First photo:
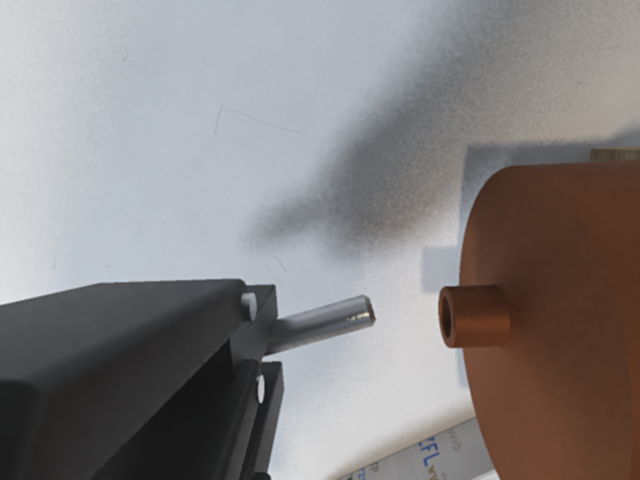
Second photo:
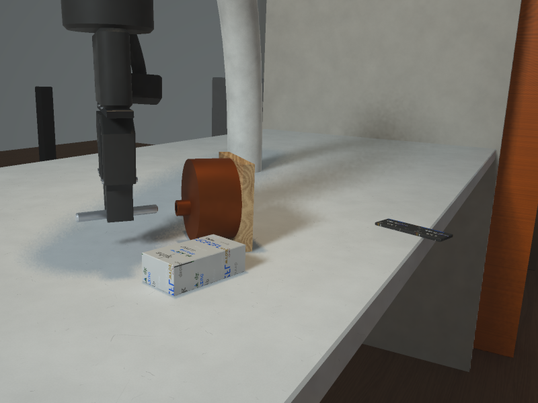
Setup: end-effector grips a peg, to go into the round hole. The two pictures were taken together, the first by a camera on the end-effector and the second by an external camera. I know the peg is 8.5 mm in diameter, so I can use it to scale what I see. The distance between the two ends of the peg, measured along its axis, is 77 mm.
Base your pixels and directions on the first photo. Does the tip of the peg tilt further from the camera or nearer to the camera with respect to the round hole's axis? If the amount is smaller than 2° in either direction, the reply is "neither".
nearer

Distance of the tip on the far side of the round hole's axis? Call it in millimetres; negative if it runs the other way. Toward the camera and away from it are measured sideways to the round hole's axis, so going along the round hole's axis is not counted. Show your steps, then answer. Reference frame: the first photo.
The first photo: tip at (373, 308), round hole at (445, 317)
The second photo: tip at (156, 208), round hole at (176, 208)
Let g be the gap along the axis, d the offset away from the first photo's camera, and s the offset downward in the first photo
s ≈ -2.7 mm
In the first photo it looks 17.5 mm out along the axis: 0.97 g + 0.24 d = 17.5
In the second photo it looks -0.6 mm across the axis (down is positive): 0.99 d - 0.17 s = -0.6
Solving: g = 18.3 mm, d = -1.1 mm
Final answer: -1.1

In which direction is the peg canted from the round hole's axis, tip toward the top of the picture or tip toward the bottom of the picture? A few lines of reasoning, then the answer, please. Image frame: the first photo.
Tip at (373, 308)
20 mm back along its center line: (299, 329)
If it were straight, that would be at (295, 311)
The difference has a component of 18.5 px toward the bottom of the picture
At about 3.92 px/mm, that's 18.5 / 3.92 = 4.7 mm
Its back end leans asin(4.7 / 20) = 14° that way, so its tip points toward the top of the picture
Final answer: up
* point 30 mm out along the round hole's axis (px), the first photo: (327, 321)
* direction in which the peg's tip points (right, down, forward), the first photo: [0.95, -0.29, -0.10]
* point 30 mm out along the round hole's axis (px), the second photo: (145, 209)
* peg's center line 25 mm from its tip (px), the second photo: (132, 211)
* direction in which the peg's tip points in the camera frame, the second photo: [0.81, -0.10, 0.58]
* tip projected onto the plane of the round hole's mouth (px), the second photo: (175, 207)
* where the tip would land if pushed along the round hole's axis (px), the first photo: (445, 306)
